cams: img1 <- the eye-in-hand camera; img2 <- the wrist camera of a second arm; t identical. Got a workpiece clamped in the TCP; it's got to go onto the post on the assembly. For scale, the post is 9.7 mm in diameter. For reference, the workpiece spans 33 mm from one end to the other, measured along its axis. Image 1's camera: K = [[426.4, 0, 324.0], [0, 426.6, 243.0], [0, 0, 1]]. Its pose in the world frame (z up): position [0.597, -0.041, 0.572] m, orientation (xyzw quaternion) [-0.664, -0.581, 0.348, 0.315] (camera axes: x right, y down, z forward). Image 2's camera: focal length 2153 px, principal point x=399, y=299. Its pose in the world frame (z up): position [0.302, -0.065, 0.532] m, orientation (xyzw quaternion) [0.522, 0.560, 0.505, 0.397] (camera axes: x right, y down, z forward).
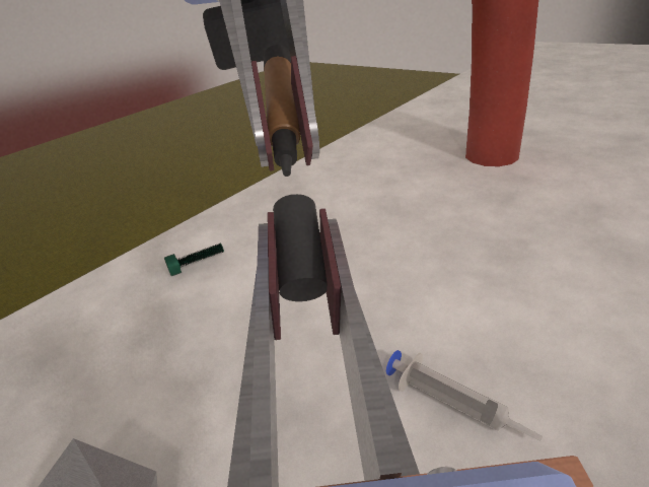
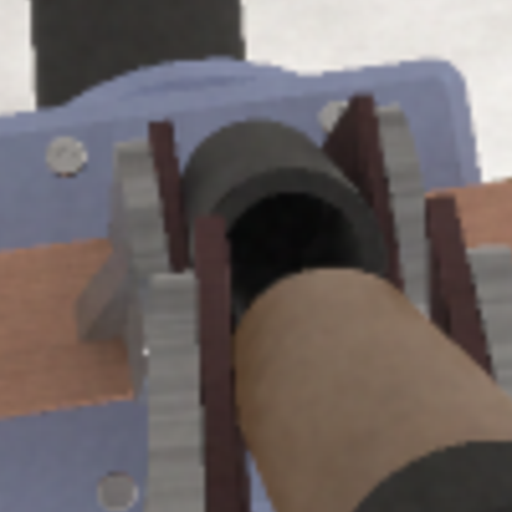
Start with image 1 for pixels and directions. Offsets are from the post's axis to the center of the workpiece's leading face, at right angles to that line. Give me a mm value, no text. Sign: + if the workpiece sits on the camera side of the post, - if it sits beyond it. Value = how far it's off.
-1.5

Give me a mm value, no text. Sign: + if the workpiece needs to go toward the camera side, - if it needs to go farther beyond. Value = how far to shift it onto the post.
1.5

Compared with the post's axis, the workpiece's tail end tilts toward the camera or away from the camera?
away
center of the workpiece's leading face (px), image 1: x=294, y=207
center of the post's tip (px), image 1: x=286, y=173
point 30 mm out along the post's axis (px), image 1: x=292, y=238
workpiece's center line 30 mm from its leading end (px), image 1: x=302, y=282
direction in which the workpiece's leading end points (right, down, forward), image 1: [-0.13, -0.82, 0.56]
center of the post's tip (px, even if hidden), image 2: x=295, y=316
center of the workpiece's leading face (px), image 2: x=291, y=262
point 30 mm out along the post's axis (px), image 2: x=255, y=257
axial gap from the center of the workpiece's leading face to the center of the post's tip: 15.5 mm
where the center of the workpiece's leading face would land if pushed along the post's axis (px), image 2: x=315, y=293
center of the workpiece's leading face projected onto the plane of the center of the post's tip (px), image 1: x=291, y=176
